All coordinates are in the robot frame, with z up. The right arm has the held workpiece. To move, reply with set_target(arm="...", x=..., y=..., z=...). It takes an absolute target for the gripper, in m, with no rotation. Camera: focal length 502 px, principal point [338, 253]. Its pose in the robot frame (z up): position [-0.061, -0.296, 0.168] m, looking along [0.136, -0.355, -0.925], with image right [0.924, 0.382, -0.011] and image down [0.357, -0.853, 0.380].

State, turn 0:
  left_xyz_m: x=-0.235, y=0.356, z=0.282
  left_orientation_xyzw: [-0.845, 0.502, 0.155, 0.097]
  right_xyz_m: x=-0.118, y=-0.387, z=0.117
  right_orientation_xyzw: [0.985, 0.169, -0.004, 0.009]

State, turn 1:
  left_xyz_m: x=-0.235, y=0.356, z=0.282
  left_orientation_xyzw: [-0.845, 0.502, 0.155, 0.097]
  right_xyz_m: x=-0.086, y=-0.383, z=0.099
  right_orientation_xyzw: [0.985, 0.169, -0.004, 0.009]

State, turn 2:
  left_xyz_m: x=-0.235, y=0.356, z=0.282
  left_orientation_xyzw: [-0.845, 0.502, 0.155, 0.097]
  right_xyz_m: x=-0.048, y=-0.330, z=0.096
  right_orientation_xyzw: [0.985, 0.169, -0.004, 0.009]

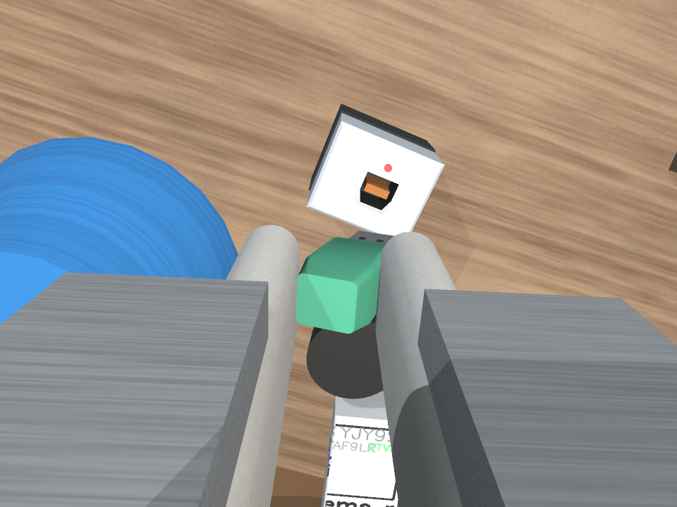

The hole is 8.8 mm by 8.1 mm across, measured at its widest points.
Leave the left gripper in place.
set_target(arm="left", x=-0.235, y=0.356, z=0.282)

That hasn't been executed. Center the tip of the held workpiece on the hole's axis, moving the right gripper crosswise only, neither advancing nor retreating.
set_target(arm="right", x=-0.048, y=-0.326, z=0.096)
